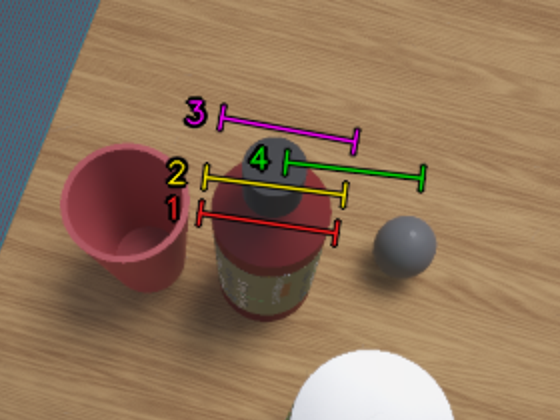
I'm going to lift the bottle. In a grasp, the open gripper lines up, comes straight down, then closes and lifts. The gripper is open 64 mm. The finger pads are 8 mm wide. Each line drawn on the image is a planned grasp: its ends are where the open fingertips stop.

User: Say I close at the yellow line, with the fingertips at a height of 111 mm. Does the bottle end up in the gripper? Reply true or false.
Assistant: true
